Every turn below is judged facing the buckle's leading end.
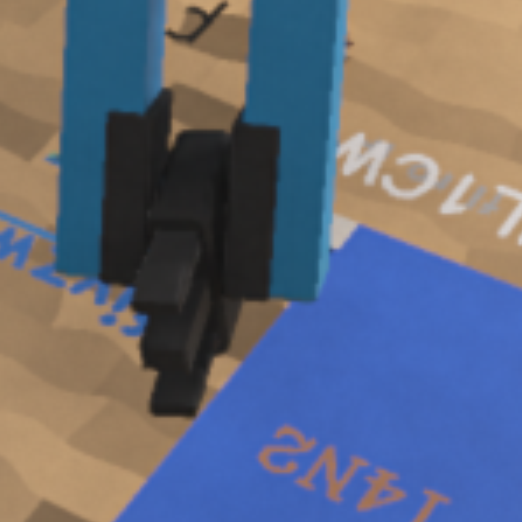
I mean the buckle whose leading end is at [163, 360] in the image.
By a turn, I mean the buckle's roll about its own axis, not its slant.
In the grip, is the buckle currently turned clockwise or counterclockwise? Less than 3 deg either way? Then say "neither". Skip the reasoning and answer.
counterclockwise
